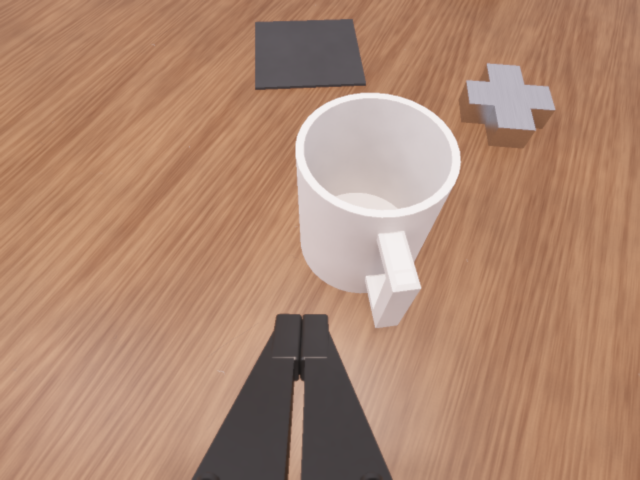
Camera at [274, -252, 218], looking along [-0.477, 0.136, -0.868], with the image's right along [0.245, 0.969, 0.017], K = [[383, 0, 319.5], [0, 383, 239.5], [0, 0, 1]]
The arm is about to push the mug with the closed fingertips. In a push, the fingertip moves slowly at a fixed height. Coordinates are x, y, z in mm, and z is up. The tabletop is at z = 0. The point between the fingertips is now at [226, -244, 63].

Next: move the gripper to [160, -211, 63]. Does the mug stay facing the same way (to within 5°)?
No.
